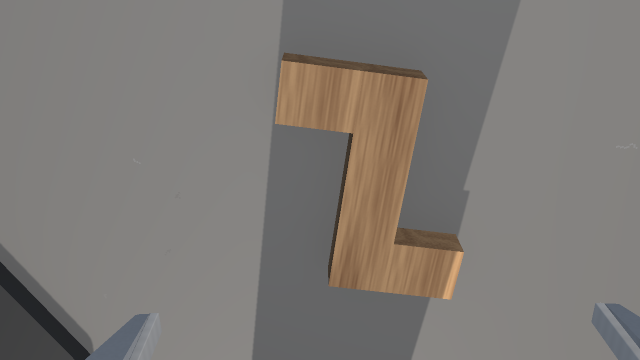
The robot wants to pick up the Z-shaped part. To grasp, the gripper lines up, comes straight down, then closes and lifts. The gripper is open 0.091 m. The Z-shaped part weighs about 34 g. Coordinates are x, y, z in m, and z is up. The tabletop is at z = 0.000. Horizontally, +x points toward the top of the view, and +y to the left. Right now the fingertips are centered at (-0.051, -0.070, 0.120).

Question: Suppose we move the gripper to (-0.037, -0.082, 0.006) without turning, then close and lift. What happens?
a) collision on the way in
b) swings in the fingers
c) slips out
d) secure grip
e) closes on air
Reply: d
